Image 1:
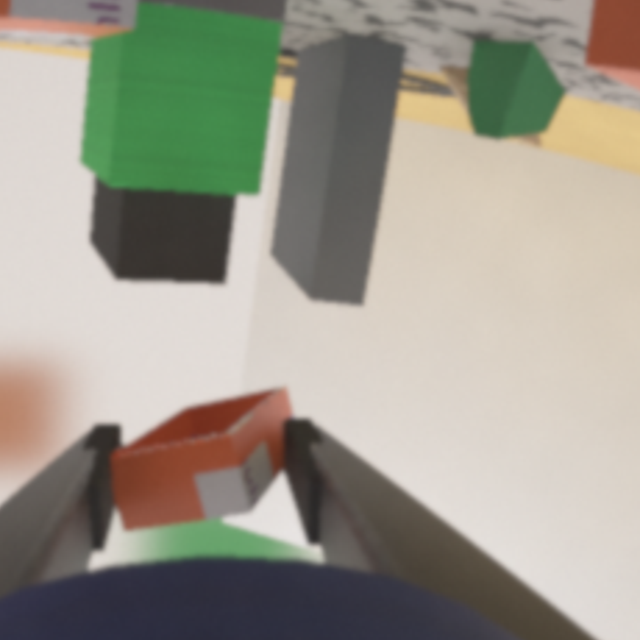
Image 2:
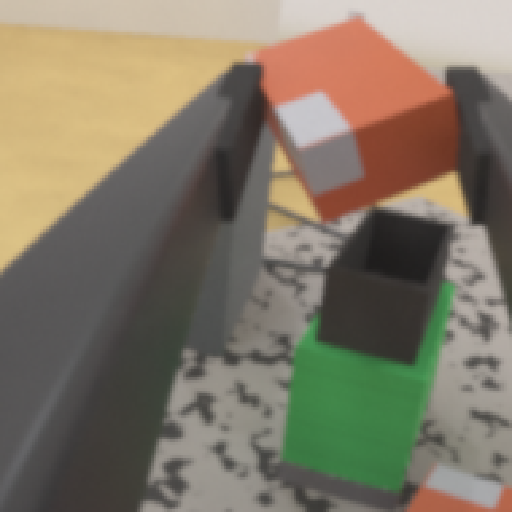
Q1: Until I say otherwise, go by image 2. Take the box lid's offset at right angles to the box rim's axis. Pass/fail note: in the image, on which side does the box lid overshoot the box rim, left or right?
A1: Left

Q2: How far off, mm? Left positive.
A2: 13.9 mm

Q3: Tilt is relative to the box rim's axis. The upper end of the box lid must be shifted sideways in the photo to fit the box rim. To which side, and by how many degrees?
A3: Right, 19°

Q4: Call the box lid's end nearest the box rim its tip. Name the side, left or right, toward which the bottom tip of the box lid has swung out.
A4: right

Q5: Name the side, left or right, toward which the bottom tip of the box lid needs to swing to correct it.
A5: left

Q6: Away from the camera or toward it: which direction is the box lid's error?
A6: Toward the camera.

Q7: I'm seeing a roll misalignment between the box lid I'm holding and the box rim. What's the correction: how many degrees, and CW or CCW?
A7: 34° CW

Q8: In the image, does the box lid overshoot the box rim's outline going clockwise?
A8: No.

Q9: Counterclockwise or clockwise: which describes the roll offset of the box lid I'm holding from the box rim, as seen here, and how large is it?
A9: Counterclockwise, 34°.

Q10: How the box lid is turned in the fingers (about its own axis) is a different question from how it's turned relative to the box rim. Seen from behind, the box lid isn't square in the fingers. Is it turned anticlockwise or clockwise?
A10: anticlockwise

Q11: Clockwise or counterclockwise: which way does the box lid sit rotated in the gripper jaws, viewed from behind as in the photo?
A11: Counterclockwise

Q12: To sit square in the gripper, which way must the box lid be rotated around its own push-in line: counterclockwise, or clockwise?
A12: It must be rotated clockwise, by 20 degrees.

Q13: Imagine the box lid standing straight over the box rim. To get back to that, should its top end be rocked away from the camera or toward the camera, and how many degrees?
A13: Away from the camera, 17 degrees.

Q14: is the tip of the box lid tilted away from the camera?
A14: yes

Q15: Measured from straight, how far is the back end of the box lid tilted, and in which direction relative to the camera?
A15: 17°, toward the camera
